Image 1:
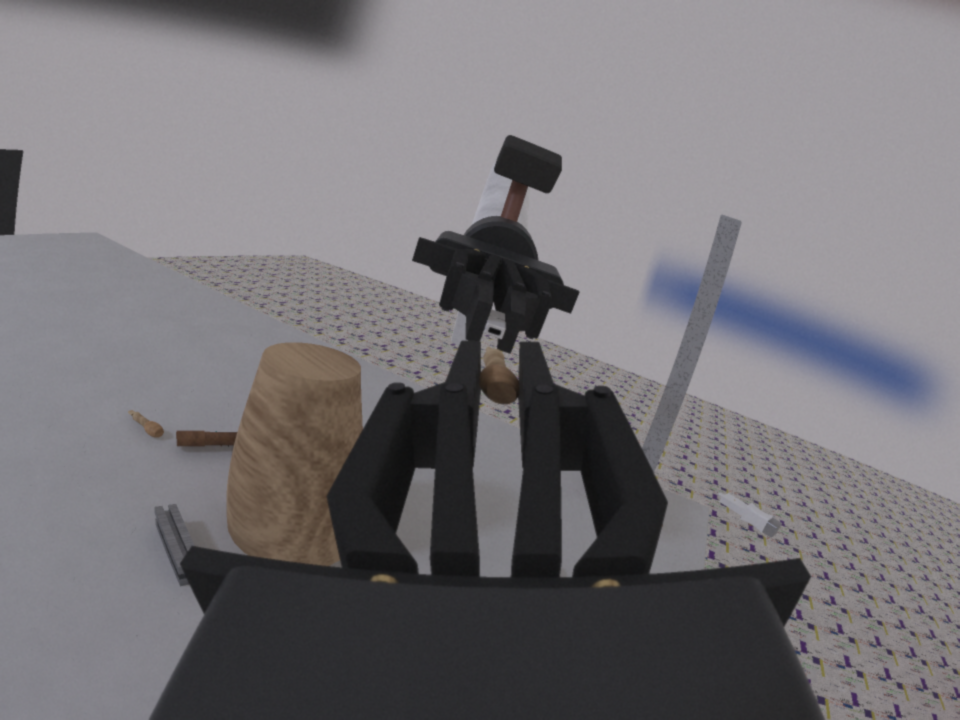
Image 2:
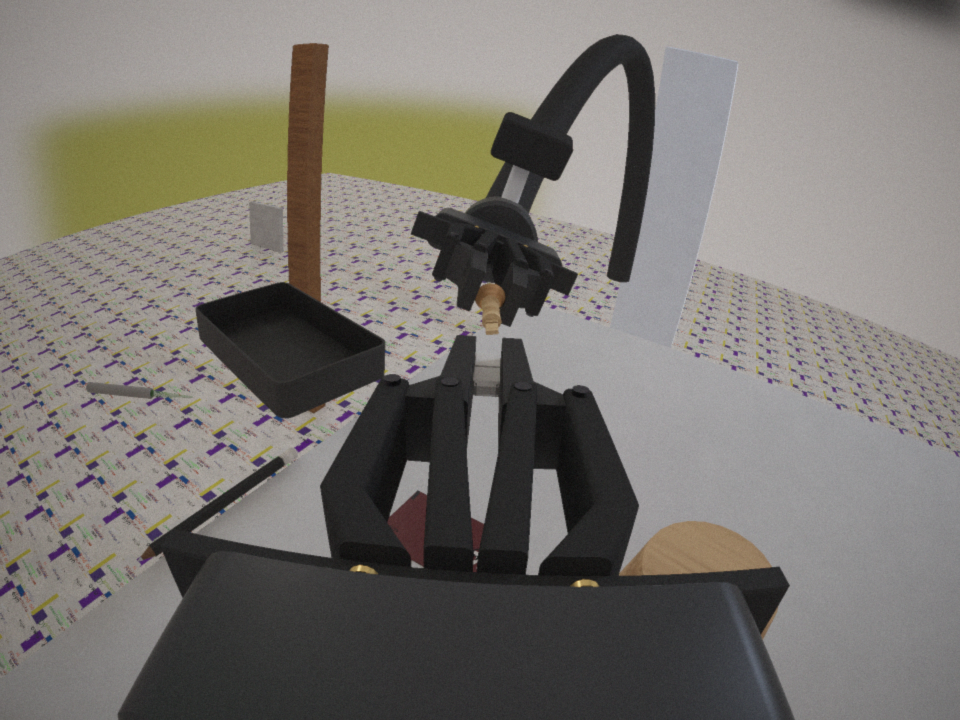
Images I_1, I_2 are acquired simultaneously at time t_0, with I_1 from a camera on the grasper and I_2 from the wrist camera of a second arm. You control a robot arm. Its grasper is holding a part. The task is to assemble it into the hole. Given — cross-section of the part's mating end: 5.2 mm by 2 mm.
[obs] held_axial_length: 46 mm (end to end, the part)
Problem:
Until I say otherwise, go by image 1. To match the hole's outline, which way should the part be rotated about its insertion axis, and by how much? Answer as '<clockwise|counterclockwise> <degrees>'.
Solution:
counterclockwise 8

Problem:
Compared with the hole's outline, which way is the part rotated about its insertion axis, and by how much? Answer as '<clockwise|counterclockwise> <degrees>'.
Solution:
clockwise 8

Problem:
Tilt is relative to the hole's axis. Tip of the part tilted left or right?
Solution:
Left

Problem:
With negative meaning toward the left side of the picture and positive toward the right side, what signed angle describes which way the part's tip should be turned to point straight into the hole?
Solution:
+4°

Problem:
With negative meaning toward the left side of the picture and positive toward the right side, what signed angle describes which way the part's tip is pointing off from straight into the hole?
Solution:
-4°

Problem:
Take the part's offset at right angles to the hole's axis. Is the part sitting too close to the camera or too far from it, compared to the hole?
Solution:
Too close

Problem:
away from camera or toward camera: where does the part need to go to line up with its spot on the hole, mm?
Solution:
away from camera, 1.0 mm

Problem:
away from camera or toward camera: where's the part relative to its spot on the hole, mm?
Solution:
toward camera, 1.0 mm

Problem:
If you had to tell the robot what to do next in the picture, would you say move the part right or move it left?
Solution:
I'd say move it right.

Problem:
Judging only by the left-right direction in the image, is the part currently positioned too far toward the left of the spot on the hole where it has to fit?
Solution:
Yes

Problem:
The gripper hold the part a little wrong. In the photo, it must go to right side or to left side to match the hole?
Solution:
Right side

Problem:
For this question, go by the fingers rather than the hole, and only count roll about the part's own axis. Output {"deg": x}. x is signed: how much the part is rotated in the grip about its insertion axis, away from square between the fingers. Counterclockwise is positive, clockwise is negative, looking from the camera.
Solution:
{"deg": -26}

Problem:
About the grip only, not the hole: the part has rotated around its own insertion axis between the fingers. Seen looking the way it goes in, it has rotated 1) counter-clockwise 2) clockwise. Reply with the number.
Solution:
2

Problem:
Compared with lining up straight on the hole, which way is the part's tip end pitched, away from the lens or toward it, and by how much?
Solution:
Away from the lens, 5°

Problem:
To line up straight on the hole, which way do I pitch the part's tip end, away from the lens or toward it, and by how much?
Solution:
Toward the lens, 5°
